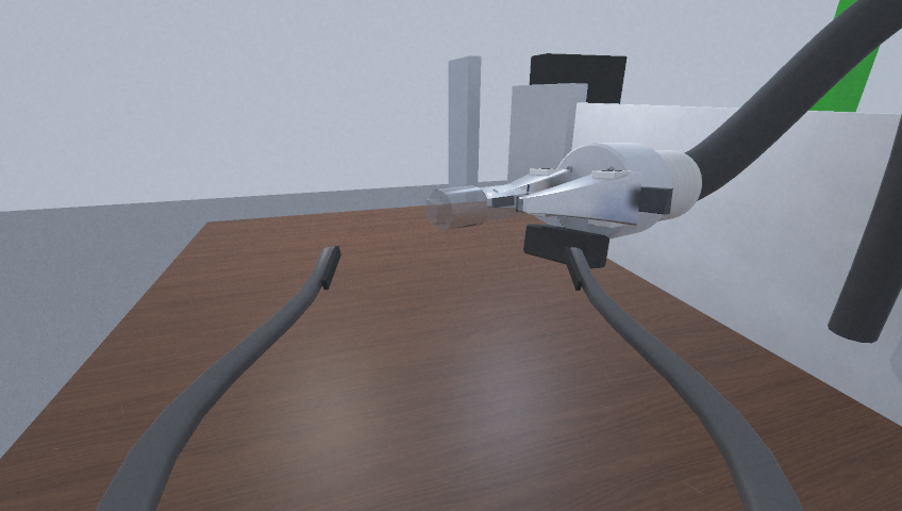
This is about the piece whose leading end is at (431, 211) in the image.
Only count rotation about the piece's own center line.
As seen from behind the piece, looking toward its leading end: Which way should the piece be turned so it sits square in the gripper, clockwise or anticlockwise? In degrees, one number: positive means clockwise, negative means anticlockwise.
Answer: +13
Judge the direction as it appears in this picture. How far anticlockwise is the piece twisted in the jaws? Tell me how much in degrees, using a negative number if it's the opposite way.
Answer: -13
